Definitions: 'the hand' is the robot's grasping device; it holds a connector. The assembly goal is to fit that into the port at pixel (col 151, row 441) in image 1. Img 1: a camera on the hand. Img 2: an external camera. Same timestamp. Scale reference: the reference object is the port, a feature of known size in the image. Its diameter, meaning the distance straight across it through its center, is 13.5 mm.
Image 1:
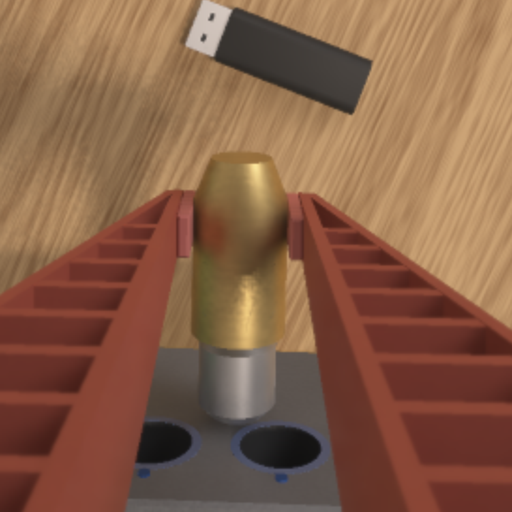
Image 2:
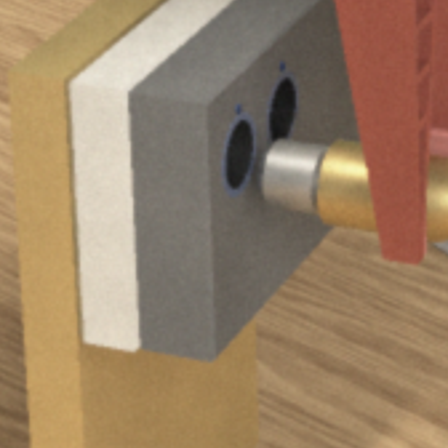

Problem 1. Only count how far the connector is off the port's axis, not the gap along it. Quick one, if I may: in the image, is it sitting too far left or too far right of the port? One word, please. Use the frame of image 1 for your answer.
right

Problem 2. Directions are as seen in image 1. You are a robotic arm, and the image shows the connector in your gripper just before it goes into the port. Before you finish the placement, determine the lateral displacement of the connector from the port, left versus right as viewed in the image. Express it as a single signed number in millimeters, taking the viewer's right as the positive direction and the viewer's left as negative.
+14.1 mm

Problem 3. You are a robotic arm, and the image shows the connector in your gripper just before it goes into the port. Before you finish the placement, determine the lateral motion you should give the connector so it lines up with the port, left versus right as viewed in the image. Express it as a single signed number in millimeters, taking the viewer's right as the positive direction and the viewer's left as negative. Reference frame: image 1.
-14.1 mm

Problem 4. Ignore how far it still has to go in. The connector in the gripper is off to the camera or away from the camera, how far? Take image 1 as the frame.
Away from the camera, 5.6 mm.

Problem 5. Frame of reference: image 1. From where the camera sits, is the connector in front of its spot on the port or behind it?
behind
